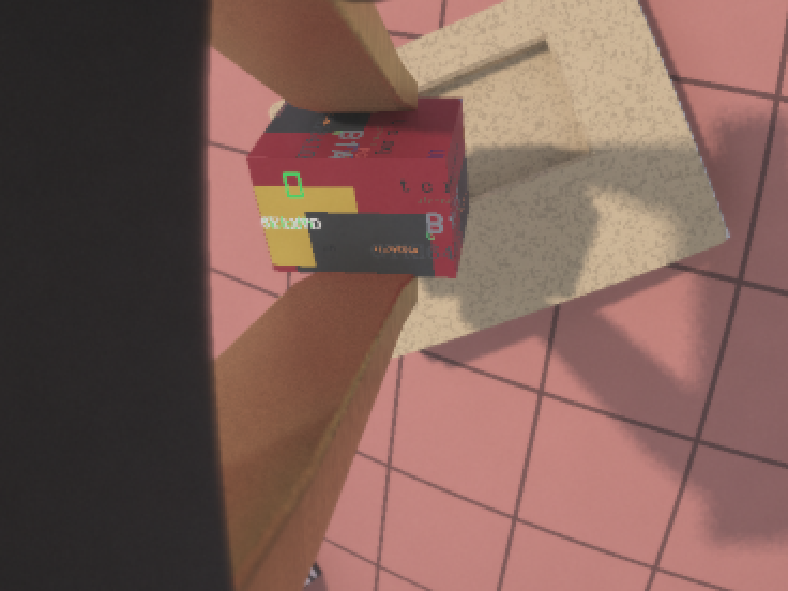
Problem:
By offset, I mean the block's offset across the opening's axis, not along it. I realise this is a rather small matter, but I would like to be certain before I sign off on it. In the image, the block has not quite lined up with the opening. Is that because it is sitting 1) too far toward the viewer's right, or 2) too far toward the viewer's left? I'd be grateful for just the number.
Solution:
2
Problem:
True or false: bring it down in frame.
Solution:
False
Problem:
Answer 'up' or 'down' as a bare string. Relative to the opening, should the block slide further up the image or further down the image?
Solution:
up
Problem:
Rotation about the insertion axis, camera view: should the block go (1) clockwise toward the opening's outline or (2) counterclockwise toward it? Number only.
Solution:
2
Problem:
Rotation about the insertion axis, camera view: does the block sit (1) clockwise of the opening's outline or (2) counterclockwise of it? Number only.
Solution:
1
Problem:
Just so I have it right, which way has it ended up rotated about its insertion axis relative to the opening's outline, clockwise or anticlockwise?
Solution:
Clockwise
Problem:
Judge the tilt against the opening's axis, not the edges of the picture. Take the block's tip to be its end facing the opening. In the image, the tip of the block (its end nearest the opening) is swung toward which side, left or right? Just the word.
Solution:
left
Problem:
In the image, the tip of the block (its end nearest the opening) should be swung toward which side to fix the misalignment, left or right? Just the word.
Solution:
right
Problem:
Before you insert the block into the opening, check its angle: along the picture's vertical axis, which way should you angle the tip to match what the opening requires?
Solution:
Down
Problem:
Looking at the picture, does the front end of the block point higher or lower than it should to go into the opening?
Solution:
higher
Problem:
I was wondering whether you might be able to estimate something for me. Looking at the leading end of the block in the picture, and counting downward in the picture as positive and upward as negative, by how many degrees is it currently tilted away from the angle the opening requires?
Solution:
-30°
